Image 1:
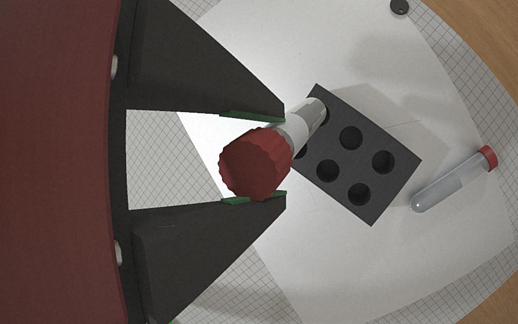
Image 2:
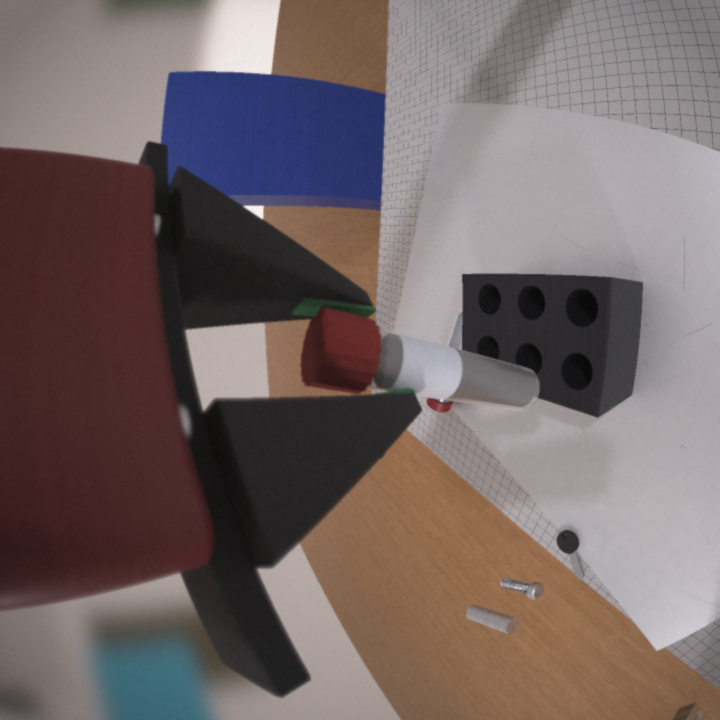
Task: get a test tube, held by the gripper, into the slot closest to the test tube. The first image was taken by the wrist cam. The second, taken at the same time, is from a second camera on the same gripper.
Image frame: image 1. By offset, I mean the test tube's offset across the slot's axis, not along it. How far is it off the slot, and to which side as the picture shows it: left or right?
1.5 mm to the right
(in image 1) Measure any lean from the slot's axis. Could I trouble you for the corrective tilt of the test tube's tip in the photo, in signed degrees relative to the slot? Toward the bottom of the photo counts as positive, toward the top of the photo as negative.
+16°
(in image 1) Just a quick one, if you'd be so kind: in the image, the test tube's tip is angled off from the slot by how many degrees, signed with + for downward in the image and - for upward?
-16°
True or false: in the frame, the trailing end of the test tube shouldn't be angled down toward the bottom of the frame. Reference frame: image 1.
True
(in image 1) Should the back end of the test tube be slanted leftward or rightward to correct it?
It should be slanted rightward.
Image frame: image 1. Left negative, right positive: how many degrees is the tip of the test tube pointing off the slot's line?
6°
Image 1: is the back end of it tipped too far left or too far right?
left
